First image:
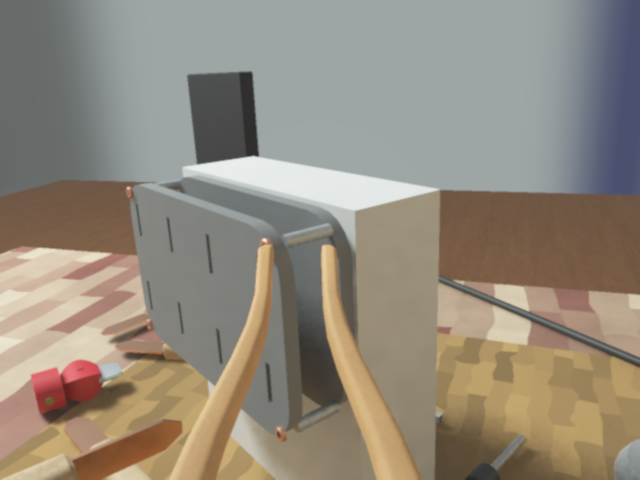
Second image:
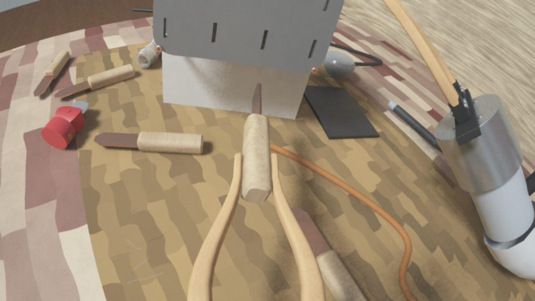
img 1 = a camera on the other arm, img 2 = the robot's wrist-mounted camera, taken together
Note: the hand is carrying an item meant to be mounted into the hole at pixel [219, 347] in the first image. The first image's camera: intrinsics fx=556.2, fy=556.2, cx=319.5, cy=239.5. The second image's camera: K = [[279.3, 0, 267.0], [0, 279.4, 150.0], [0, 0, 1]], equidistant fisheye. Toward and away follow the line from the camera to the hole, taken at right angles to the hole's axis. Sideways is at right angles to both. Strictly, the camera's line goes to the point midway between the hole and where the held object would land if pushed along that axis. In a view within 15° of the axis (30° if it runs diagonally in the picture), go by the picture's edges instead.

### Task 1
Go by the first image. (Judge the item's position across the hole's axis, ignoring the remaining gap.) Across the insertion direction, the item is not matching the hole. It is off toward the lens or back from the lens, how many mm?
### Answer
Back from the lens, 16.7 mm.
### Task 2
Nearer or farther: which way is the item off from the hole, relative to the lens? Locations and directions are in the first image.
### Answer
Farther
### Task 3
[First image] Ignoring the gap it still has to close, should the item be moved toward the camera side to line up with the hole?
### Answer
Yes
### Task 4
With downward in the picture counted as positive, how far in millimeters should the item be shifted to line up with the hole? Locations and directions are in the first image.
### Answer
-25.2 mm
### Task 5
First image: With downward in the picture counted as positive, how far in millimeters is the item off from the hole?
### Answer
+25.2 mm
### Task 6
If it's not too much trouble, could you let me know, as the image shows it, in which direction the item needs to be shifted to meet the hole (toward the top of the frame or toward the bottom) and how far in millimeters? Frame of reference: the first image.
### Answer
Toward the top of the frame, 25.2 mm
